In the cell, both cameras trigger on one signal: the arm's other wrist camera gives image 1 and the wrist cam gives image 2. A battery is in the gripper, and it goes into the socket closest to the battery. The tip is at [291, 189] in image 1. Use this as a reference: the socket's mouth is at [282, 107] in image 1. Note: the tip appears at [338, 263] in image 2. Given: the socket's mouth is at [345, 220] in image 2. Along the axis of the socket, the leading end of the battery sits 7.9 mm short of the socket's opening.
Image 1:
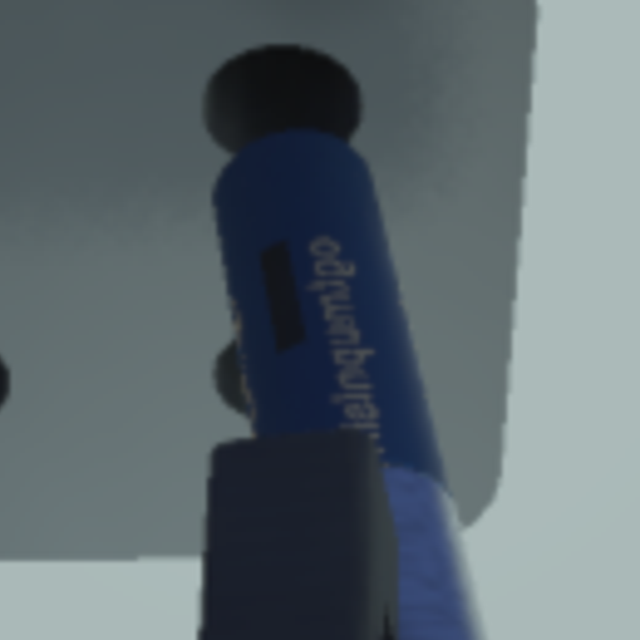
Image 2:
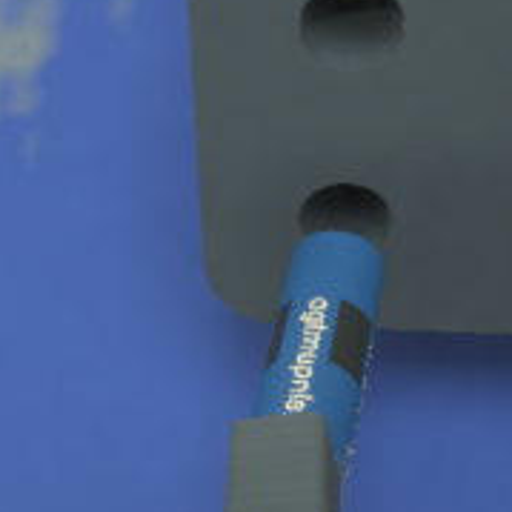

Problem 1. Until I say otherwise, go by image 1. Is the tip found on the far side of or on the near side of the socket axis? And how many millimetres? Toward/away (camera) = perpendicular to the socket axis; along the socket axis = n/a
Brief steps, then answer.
Image 1: tip at [291, 189], socket at [282, 107]
Image 2: tip at [338, 263], socket at [345, 220]
Let g be the gap along the axis, d the offset away from image 1's camera, and s the offset to the right in image 1
s ≈ 0.6 mm
In image 1 it looks 5.3 mm out along the axis: 0.64 g + 0.77 d = 5.3
In image 2 it looks 4.8 mm out along the axis: 0.65 g - 0.76 d = 4.8
Solving: g = 7.8 mm, d = 0.4 mm
So: far side, 0.4 mm
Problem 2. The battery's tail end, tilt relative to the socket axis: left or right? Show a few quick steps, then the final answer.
Tip at [291, 189]
20 mm back along its center line: [337, 409]
If it were straight, that would be at [295, 417]
The difference has a component of 42.4 px right
At about 17.1 px/mm, that's 42.4 / 17.1 = 2.5 mm
Its tail end leans asin(2.5 / 20) = 7° that way, so its tip points left
So: right
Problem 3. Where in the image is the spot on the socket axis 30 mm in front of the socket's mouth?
[286, 440]
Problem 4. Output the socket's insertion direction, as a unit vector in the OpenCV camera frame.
[-0.02, -0.67, 0.74]
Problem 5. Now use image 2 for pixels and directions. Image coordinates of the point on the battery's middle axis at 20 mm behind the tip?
[309, 399]
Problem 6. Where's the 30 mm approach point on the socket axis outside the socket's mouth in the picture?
[338, 416]
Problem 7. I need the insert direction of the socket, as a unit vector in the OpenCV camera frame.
[0.05, -0.68, 0.73]
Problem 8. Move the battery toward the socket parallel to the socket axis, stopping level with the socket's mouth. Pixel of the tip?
[340, 217]
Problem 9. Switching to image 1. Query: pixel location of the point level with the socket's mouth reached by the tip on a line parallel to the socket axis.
[290, 111]
